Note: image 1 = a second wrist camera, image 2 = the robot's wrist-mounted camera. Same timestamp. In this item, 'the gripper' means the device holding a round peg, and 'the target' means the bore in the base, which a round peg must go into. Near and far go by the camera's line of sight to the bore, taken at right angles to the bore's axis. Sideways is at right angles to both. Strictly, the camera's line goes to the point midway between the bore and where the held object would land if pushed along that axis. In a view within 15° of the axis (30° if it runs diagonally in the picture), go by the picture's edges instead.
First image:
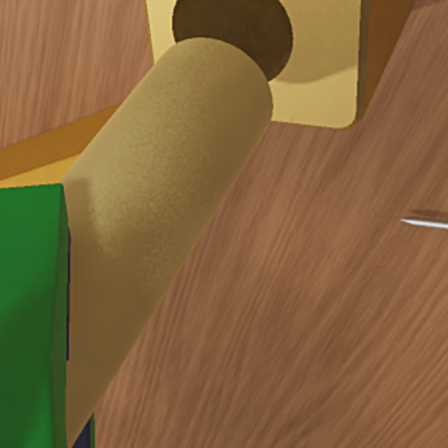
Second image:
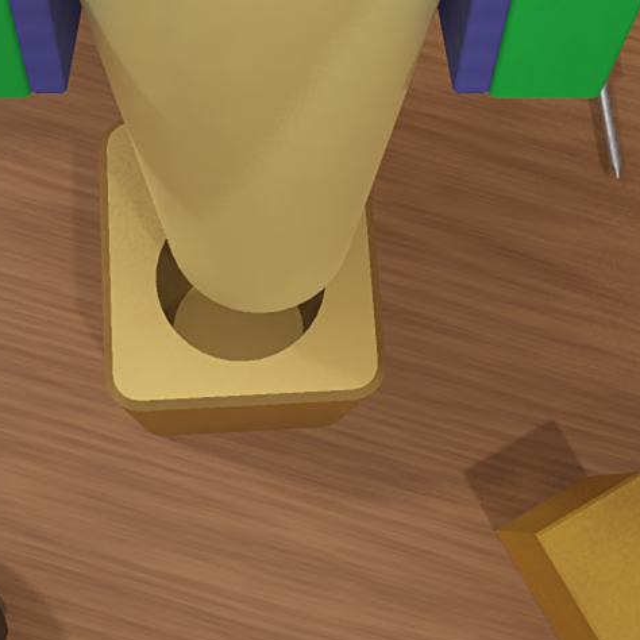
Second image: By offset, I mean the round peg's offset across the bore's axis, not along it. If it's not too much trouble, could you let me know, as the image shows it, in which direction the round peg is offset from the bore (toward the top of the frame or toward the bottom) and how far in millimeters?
Toward the top of the frame, 3 mm
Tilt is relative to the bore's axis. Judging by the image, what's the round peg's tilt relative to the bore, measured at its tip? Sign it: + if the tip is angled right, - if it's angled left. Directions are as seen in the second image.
2°
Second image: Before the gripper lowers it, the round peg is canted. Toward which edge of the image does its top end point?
Left
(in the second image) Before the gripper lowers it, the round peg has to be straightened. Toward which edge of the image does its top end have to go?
Right
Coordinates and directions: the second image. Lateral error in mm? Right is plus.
2 mm
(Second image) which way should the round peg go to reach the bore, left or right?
left
